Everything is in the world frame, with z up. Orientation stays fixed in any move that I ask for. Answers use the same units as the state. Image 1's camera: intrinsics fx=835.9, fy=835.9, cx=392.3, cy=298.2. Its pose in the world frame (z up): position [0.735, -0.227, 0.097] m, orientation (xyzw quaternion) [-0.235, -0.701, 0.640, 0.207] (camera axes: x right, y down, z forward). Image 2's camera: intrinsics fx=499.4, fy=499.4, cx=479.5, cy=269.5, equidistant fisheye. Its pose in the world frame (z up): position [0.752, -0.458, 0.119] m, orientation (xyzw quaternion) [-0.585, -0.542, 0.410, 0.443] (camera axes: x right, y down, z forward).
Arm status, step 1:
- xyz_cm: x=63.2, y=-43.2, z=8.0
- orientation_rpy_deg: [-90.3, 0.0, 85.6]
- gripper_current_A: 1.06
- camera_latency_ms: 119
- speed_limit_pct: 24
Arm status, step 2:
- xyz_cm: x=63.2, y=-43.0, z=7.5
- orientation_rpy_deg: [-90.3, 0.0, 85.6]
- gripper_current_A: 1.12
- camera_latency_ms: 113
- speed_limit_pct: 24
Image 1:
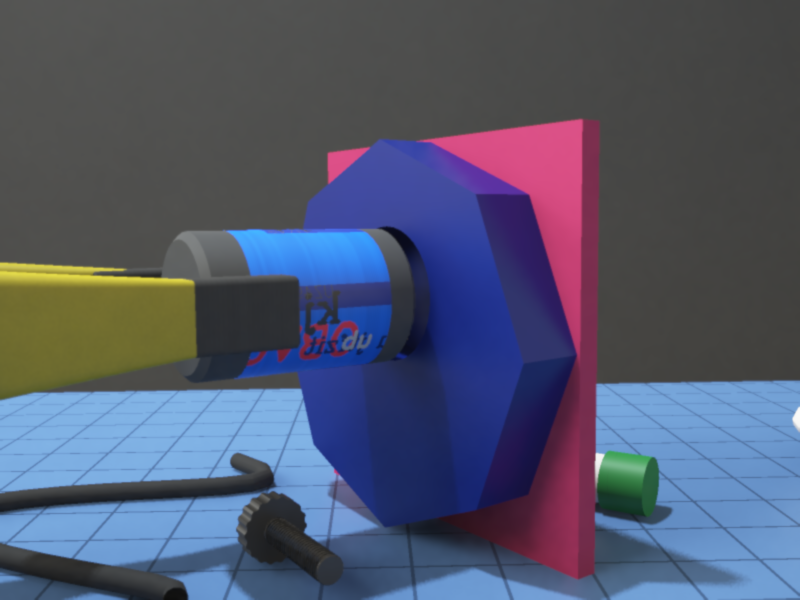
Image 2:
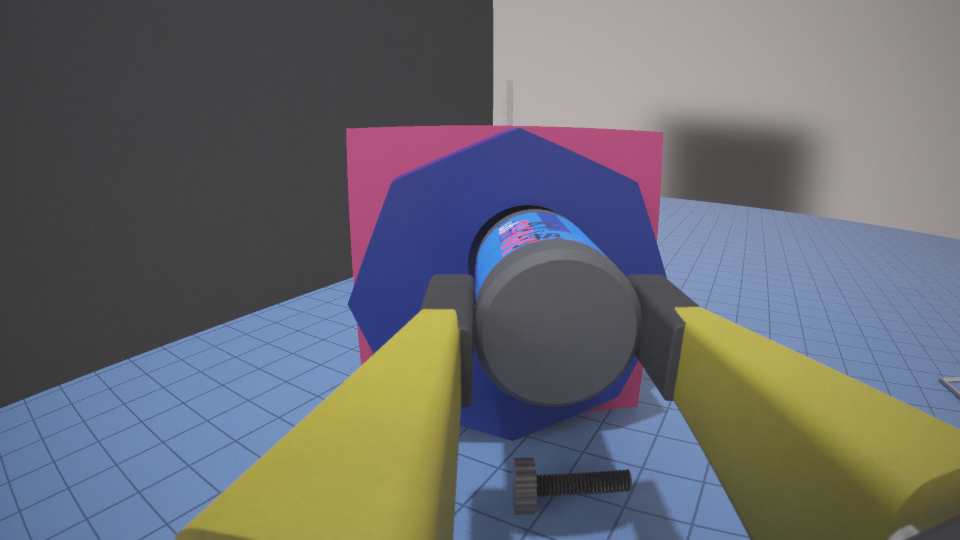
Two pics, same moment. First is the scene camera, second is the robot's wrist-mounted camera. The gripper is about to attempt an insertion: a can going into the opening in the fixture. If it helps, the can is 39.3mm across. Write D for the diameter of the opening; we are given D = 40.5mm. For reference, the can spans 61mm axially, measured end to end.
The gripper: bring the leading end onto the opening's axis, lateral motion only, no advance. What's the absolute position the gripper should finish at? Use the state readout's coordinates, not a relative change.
x=63.2, y=-43.2, z=7.5
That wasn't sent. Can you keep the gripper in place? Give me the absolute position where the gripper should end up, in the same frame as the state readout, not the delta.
x=63.2, y=-43.0, z=7.5
